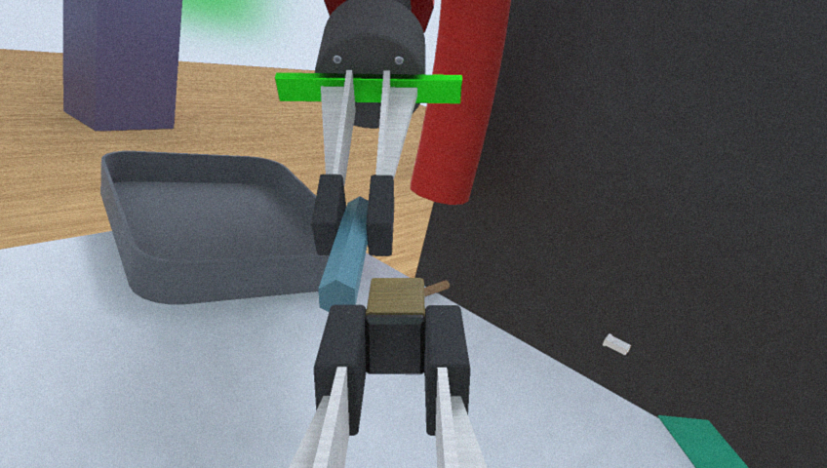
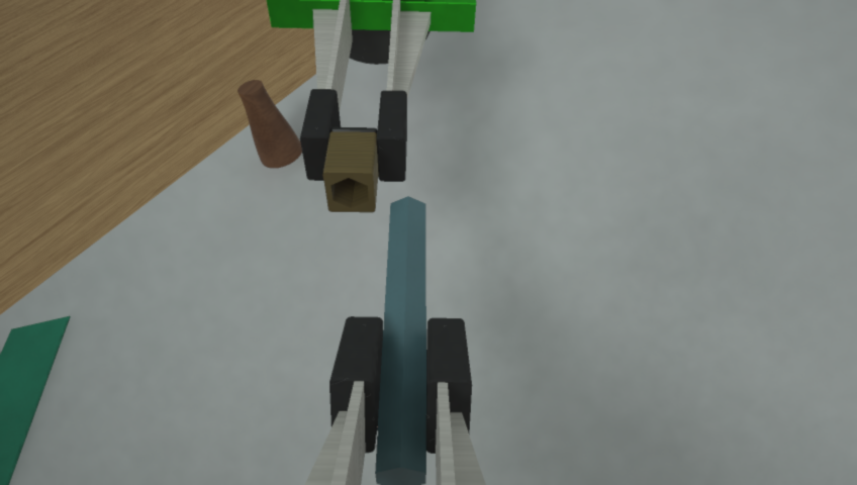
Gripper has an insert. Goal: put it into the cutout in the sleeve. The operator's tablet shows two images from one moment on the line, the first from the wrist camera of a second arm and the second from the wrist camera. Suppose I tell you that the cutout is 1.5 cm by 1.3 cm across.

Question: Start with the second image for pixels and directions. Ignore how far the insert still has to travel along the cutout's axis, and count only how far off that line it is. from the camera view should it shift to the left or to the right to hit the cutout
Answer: to the left
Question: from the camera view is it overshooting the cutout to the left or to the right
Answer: to the right
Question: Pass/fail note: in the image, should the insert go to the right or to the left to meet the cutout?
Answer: To the left
